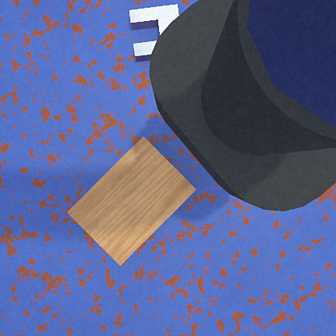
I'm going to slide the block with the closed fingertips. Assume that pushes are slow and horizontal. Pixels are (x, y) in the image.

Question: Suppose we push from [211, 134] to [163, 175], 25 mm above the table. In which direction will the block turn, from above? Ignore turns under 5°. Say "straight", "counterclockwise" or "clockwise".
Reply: straight
